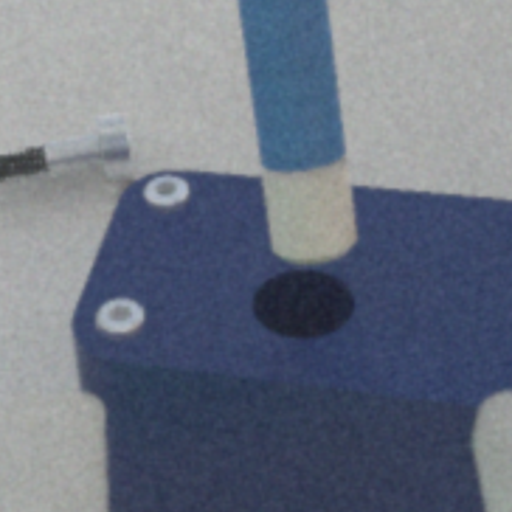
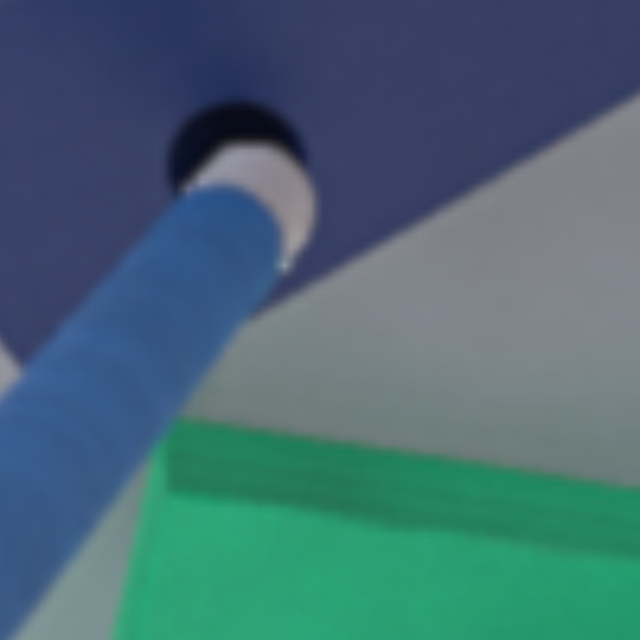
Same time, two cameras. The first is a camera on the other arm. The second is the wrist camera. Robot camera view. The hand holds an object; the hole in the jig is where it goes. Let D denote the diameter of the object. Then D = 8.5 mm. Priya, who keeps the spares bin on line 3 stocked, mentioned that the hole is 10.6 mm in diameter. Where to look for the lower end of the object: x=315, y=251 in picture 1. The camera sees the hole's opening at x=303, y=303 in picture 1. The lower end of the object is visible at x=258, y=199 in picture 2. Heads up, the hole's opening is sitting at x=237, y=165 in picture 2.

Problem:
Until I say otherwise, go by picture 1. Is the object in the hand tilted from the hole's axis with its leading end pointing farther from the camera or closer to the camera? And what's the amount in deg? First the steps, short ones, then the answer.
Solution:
If it were straight, the object would be seen about 49° from end-on
It's seen about 69° from end-on
Its tail end leans 69 - 49 = 20° farther from the camera, so its leading end points closer to the camera
=> Closer, 20°
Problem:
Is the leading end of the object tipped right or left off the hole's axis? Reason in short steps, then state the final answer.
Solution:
Leading end at x=315, y=251
20 mm back along its center line: x=290, y=60
If it were straight, that would be at x=315, y=89
The difference has a component of 24.6 px left
At about 10.62 px/mm, that's 24.6 / 10.62 = 2.3 mm
Its tail end leans asin(2.3 / 20) = 7° that way, so its leading end points right
=> Right
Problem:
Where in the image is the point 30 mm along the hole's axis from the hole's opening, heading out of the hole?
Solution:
x=300, y=64
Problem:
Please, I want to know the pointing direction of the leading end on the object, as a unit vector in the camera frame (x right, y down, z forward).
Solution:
[0.18, 0.90, 0.39]
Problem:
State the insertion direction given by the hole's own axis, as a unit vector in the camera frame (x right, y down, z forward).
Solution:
[0.11, 0.72, 0.69]
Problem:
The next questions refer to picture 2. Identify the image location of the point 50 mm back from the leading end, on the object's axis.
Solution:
x=38, y=472
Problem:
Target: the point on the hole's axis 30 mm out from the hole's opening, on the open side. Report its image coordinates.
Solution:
x=271, y=377
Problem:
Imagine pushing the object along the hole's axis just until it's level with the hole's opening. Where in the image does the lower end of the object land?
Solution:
x=250, y=155
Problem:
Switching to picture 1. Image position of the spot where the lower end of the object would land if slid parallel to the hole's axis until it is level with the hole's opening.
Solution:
x=315, y=303
